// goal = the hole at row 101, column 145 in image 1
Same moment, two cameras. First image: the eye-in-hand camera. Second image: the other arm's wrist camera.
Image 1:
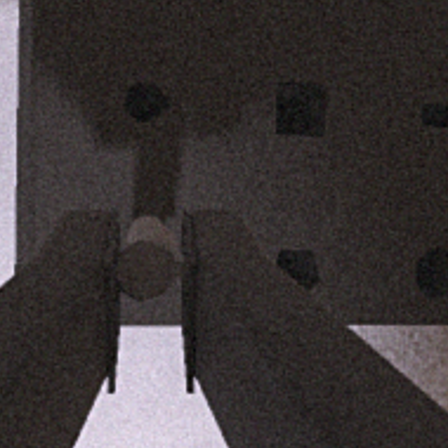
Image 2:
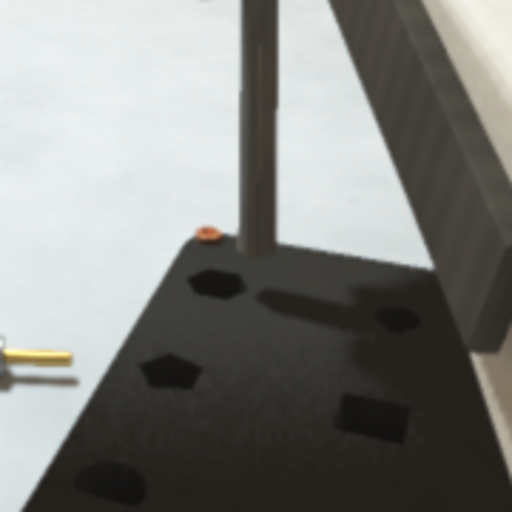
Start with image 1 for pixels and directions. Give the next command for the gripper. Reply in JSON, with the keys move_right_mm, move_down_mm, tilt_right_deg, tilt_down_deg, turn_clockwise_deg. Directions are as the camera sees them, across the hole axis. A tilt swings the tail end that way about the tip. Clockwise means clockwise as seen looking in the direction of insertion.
{"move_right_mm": 1.3, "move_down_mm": -29.2, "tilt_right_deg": 12, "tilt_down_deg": -2, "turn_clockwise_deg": 2}
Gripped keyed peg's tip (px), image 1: (147, 234)
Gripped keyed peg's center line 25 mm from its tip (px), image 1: (147, 243)
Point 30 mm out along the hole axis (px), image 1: (175, 85)
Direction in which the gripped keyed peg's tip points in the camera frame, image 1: [0.00, -0.09, 1.00]
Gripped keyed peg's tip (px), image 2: (257, 251)
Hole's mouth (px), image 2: (397, 318)
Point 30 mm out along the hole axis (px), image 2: (400, 184)
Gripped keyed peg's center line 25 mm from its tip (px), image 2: (258, 136)
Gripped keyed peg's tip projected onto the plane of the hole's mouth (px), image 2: (257, 290)
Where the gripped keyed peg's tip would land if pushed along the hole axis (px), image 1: (139, 233)
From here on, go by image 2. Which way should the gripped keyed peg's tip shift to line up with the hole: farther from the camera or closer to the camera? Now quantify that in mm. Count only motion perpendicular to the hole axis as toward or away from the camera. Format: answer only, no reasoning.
5.4 mm closer
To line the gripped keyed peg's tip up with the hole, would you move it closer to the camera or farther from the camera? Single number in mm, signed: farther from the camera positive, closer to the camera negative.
-5.4
